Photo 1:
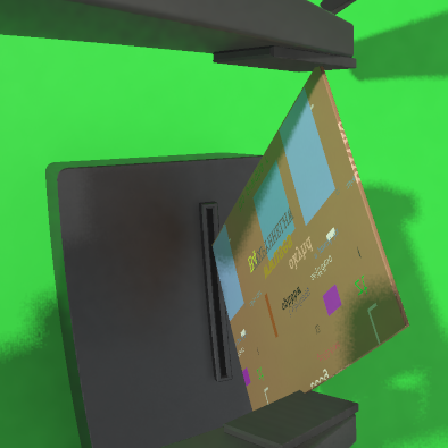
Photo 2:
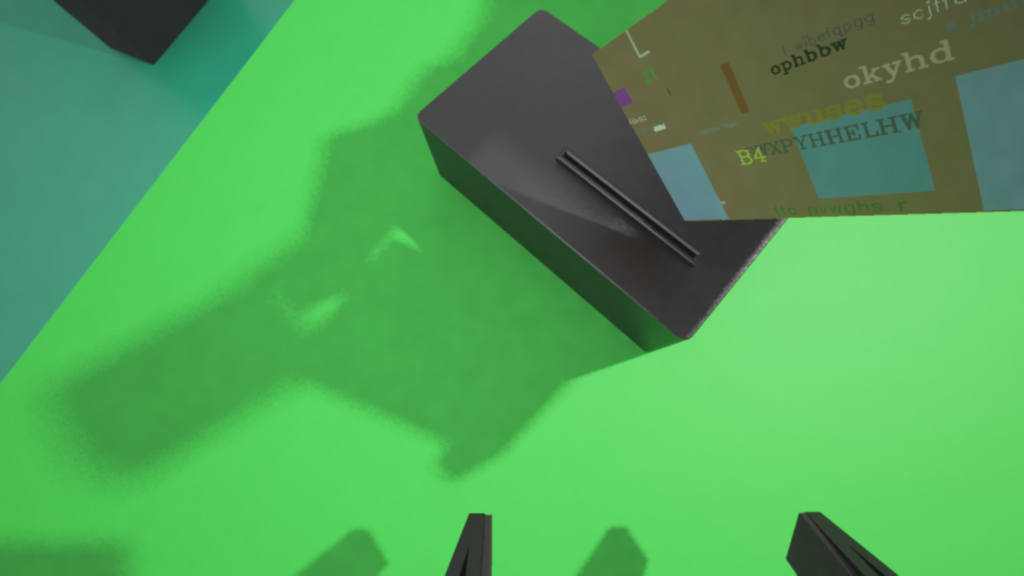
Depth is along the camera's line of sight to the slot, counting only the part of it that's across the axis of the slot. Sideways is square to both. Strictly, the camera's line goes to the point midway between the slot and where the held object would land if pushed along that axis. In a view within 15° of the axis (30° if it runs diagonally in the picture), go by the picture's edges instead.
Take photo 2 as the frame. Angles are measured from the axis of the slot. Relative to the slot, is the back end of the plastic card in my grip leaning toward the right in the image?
Yes

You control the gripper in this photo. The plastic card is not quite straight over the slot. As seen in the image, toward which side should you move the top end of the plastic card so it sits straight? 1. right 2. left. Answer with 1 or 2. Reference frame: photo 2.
2

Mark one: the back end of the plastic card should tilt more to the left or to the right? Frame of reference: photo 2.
left

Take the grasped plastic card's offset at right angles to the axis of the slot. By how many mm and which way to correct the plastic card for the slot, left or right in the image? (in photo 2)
3.7 mm right

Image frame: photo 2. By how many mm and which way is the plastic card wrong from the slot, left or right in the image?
3.7 mm left

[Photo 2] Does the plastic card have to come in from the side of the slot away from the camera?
Yes

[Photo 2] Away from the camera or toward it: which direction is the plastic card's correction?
Toward the camera.

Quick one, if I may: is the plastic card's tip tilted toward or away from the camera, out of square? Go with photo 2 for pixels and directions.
Away

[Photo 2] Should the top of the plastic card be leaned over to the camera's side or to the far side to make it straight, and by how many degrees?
To the far side, 9 degrees.

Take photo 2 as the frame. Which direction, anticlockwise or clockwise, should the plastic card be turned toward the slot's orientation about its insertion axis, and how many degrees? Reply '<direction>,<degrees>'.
anticlockwise,3
